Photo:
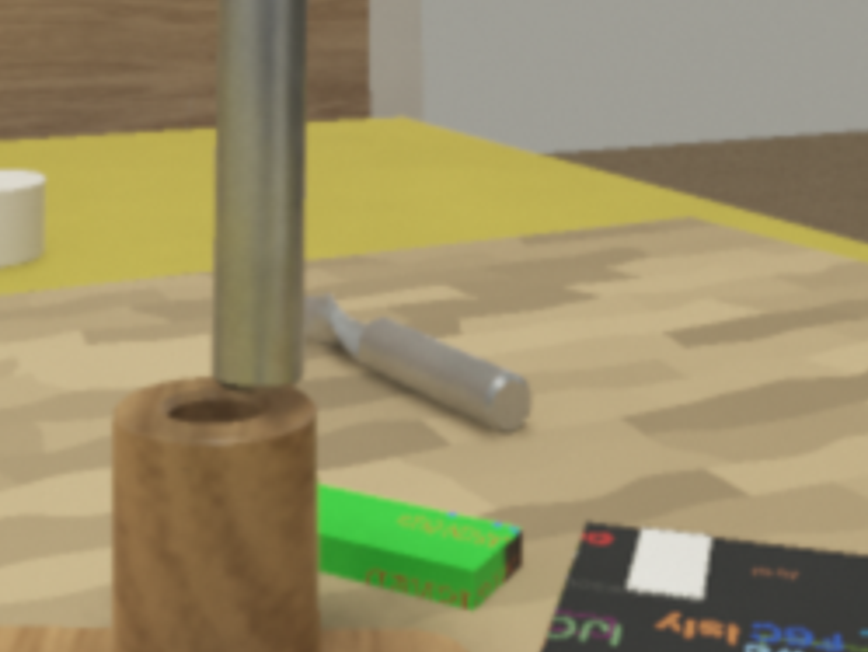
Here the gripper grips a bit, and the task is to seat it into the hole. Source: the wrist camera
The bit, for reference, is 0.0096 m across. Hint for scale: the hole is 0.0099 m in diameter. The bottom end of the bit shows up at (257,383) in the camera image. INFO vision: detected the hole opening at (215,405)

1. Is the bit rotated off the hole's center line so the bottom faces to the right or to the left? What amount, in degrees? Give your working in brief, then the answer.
Bottom at (257,383)
30 mm back along its center line: (261,84)
If it were straight, that would be at (254,85)
The difference has a component of 7.0 px to the right
At about 9.49 px/mm, that's 7.0 / 9.49 = 0.7 mm
Its rear end leans asin(0.7 / 30) = 1° that way, so its bottom points to the left
Answer: left, 1°
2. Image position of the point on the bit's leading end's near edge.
(258,393)
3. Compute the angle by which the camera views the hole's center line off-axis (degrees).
73°
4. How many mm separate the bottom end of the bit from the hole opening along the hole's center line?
2.4 mm
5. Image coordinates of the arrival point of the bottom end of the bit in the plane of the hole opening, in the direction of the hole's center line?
(257,408)
